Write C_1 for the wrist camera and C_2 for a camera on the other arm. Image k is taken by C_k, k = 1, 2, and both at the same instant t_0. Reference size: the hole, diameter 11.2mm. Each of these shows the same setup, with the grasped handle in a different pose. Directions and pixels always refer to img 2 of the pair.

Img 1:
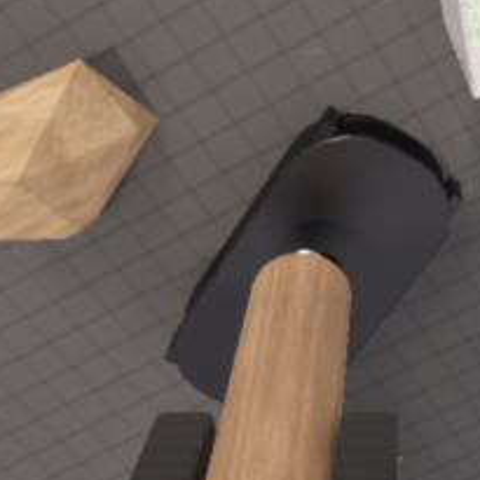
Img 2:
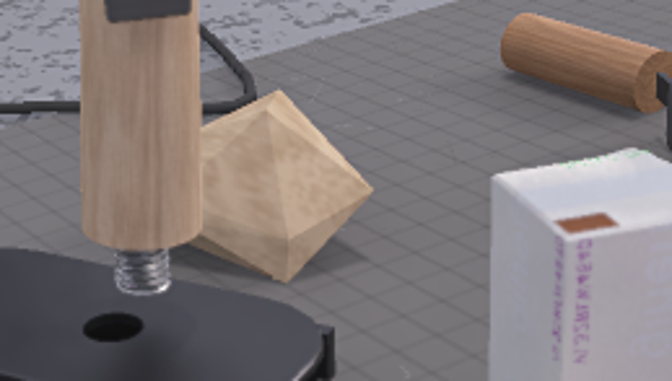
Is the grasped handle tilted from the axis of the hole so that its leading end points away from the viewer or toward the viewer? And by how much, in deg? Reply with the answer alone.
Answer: 0 degrees
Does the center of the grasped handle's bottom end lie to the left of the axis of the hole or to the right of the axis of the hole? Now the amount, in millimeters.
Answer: Right, 6.0 mm
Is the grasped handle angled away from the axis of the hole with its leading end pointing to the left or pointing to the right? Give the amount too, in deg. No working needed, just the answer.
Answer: Left, 4 degrees

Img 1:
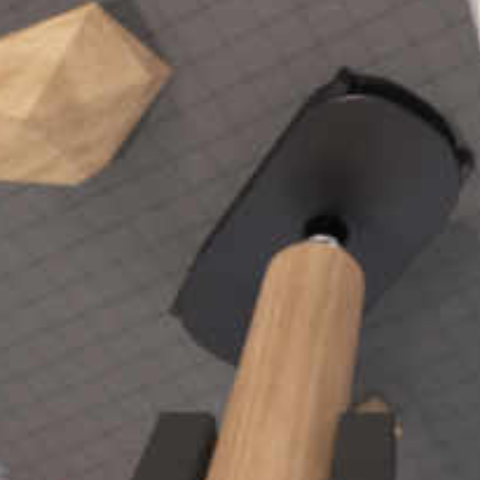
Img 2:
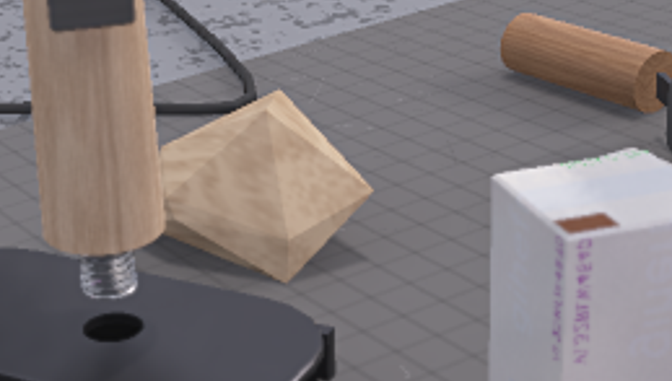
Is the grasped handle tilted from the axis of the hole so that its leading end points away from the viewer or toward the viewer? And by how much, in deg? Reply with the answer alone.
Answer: 0 degrees
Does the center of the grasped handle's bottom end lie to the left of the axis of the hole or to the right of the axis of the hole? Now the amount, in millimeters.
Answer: 0.0 mm
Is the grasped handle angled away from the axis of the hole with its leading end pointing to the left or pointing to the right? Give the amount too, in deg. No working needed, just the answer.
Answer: 0 degrees

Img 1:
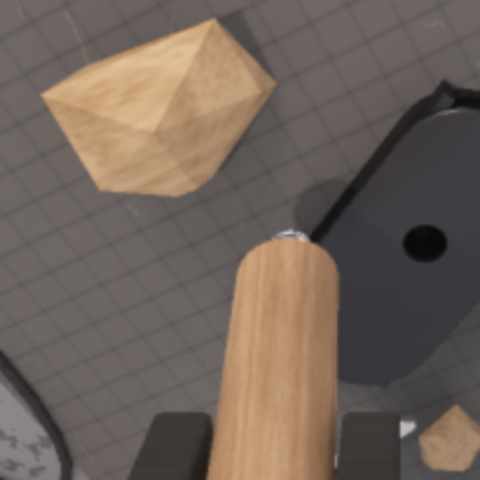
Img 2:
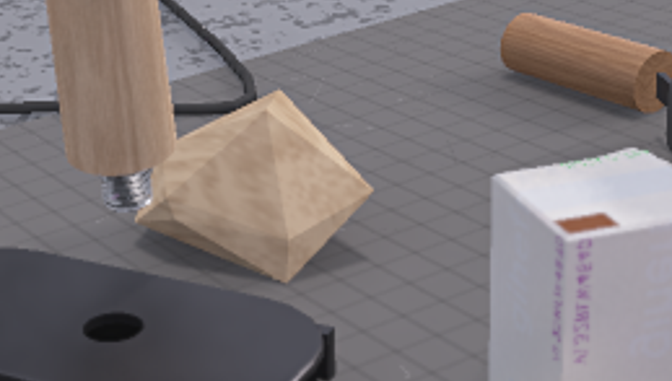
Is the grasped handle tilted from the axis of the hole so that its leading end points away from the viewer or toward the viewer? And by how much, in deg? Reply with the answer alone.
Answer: Away, 7 degrees
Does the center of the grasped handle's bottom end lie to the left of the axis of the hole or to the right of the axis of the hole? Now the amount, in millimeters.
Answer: Right, 5.0 mm
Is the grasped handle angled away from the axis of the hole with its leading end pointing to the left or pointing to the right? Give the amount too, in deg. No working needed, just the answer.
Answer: Right, 2 degrees

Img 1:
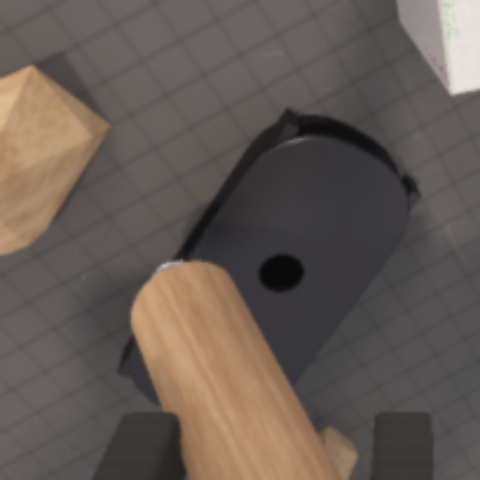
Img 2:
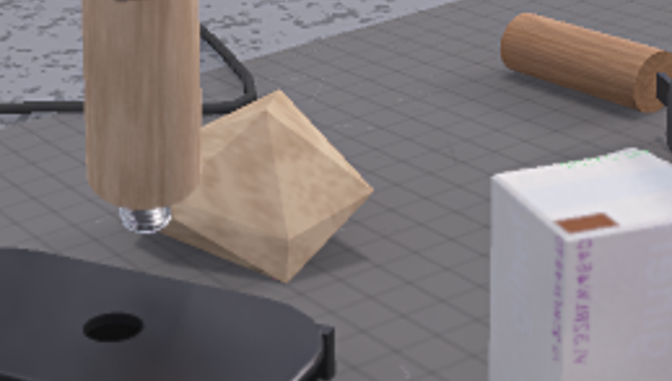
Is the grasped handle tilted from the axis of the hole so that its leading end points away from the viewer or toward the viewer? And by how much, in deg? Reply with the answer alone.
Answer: Away, 19 degrees
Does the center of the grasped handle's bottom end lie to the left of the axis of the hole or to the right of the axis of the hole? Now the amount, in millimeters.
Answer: Right, 7.8 mm
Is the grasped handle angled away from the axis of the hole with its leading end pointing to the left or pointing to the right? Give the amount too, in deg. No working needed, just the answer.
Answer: Left, 2 degrees
